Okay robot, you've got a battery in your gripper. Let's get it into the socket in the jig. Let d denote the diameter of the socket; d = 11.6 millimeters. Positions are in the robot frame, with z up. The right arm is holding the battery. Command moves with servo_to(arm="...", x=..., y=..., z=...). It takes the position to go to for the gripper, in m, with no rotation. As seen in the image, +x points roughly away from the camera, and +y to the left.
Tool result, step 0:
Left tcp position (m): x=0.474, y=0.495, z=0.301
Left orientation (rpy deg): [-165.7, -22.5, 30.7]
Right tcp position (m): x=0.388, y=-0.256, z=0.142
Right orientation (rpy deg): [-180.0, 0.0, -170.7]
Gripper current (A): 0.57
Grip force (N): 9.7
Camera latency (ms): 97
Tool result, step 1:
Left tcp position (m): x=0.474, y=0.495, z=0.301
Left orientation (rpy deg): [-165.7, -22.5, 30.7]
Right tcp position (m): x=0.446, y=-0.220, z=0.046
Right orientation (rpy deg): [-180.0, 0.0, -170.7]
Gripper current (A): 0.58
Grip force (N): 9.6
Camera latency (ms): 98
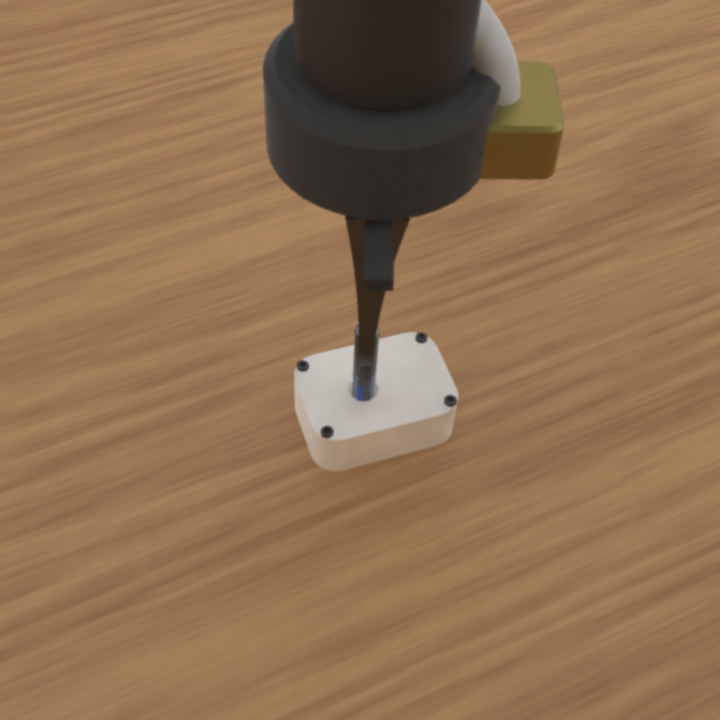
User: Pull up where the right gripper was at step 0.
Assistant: x=0.388, y=-0.256, z=0.142

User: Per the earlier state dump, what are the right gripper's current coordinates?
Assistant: x=0.446, y=-0.220, z=0.046

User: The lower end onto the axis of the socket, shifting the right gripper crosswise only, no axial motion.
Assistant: servo_to(arm="right", x=0.449, y=-0.219, z=0.046)

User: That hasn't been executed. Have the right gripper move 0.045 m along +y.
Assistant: servo_to(arm="right", x=0.446, y=-0.175, z=0.046)
